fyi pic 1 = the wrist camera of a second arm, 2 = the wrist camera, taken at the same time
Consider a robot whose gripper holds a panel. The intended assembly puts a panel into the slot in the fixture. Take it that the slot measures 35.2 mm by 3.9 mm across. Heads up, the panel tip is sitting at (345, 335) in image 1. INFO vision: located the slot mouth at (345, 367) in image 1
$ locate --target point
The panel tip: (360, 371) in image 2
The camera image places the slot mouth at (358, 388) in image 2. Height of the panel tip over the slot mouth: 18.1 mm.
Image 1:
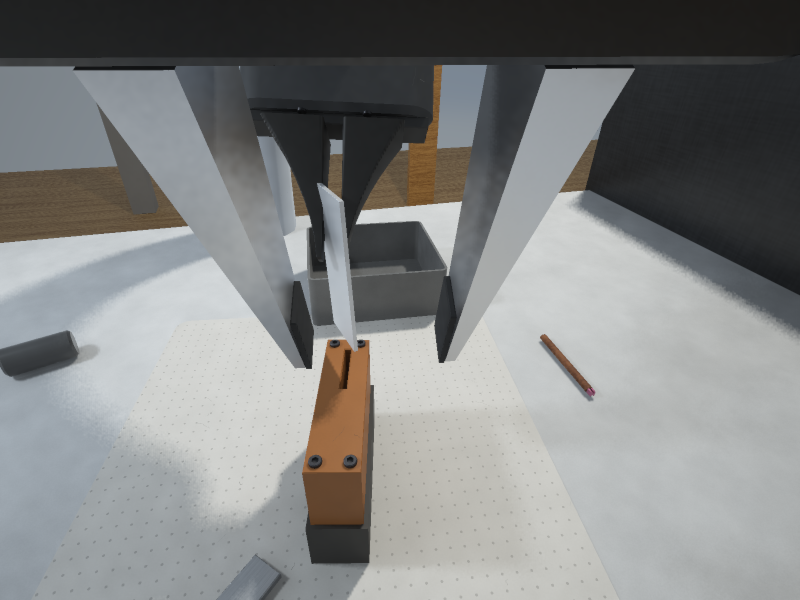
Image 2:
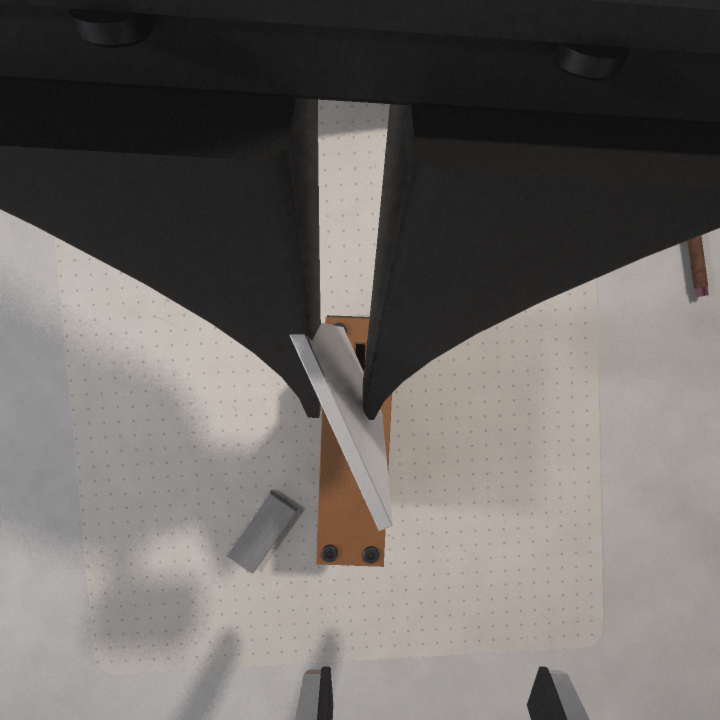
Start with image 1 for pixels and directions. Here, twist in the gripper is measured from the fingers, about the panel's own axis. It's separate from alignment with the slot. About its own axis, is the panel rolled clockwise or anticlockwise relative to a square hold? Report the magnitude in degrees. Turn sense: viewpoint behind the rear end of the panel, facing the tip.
27° anticlockwise

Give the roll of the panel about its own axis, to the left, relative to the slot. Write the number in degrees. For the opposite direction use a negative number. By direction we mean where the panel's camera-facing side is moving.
-27

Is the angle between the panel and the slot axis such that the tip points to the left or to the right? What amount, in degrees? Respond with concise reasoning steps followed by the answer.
Tip at (345, 335)
50 mm back along its center line: (337, 262)
If it were straight, that would be at (340, 262)
The difference has a component of 3.8 px to the left
At about 1.86 px/mm, that's 3.8 / 1.86 = 2.0 mm
Its rear end leans asin(2.0 / 50) = 2° that way, so its tip points to the right
=> 2° right

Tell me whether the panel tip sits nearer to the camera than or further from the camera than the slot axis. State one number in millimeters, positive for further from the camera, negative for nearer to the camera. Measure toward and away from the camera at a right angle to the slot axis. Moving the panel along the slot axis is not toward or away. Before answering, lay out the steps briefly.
Tip at (345, 335), slot at (345, 367)
Gap along the axis ≈ 18.1 mm
Pushed straight in, it lands at (346, 358)
Its miss has a component of 8.7 px further from the camera
Scale that way ≈ 1.07 px/mm
Offset = 8.7 / 1.07 = 8.1 mm
=> 8.1

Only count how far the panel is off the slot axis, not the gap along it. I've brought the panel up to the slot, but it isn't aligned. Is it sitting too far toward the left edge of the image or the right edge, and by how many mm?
The right edge, 1.0 mm

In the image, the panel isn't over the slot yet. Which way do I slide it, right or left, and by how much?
Left, 1.0 mm
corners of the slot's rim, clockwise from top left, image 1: (345, 349), (351, 349), (346, 388), (339, 388)
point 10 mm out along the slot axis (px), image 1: (345, 355)
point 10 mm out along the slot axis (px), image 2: (359, 391)
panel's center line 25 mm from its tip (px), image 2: (357, 379)
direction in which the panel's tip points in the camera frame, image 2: [0.03, -0.06, 1.00]
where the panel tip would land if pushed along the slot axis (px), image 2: (359, 367)

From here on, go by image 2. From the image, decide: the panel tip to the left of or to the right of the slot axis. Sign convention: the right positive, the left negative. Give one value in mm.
0.3
